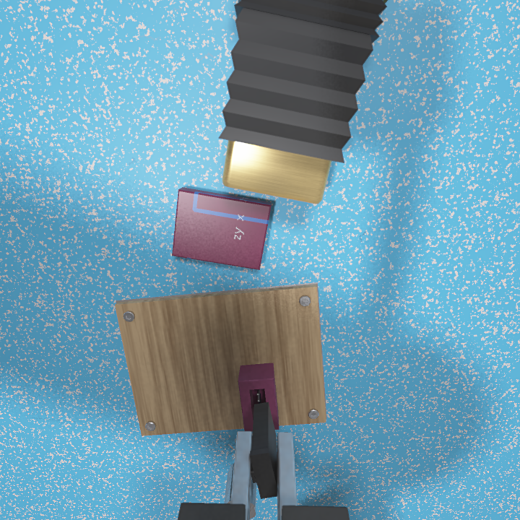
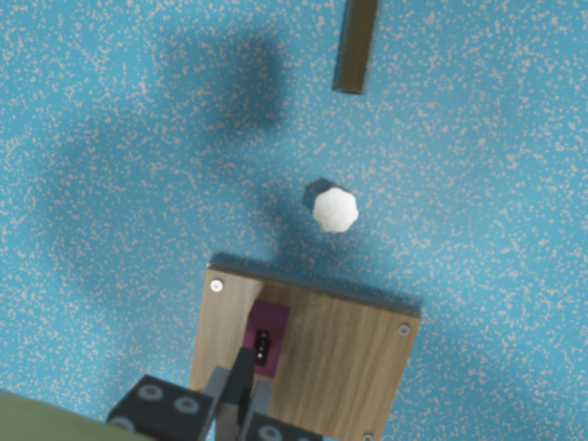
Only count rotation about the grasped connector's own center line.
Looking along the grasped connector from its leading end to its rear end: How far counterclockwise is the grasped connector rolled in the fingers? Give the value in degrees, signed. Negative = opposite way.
-12
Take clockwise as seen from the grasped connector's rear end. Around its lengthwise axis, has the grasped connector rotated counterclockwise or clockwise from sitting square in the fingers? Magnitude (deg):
Counterclockwise, 12°
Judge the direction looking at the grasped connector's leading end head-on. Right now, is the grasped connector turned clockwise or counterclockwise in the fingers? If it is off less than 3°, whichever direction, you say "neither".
Clockwise
